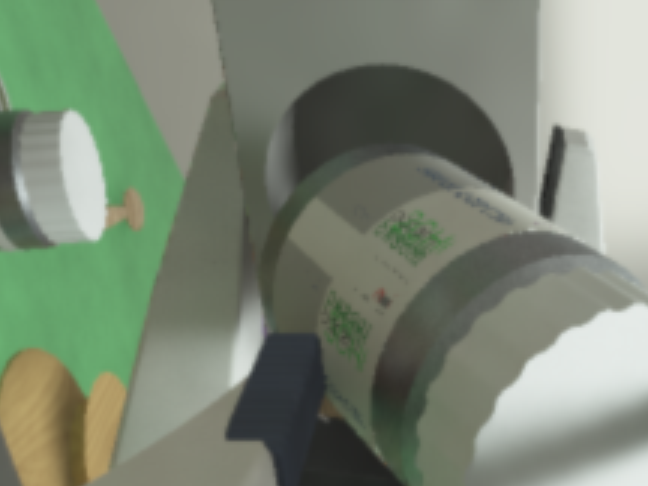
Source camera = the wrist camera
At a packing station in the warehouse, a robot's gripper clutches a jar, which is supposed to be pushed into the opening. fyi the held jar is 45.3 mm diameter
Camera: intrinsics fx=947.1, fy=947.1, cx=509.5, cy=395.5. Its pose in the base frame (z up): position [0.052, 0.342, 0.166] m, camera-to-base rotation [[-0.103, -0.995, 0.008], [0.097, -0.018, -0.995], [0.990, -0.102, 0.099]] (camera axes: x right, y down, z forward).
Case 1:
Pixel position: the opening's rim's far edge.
(361, 296)

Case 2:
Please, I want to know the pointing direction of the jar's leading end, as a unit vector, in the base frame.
[0.53, -0.73, -0.43]

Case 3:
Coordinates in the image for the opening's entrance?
(390, 191)

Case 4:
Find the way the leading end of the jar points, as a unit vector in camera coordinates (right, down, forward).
[-0.55, -0.47, 0.69]

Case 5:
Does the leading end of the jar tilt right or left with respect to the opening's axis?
Left

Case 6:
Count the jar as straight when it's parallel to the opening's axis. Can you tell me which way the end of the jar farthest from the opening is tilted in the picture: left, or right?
Right

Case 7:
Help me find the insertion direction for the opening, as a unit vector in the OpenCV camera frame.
[0.00, -0.55, 0.83]

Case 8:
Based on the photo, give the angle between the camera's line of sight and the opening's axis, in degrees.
22°

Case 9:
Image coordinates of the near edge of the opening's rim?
(424, 71)

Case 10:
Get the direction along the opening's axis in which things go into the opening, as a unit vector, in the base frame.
[0.56, -0.82, 0.14]

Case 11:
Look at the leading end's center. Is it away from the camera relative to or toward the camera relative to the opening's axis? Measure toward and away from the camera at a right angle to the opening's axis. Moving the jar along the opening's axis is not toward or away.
Away

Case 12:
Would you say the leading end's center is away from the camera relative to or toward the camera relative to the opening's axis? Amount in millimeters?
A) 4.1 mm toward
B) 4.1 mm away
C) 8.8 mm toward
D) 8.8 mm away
D

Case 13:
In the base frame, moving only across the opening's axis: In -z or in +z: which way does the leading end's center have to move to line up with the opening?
+z

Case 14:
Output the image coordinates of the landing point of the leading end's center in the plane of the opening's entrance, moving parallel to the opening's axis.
(381, 232)

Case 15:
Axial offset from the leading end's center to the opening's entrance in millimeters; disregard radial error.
13.1 mm

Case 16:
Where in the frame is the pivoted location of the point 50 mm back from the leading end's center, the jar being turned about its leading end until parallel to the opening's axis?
(330, 416)

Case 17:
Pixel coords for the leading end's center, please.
(373, 261)

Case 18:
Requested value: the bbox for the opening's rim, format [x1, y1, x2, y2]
[265, 65, 513, 300]
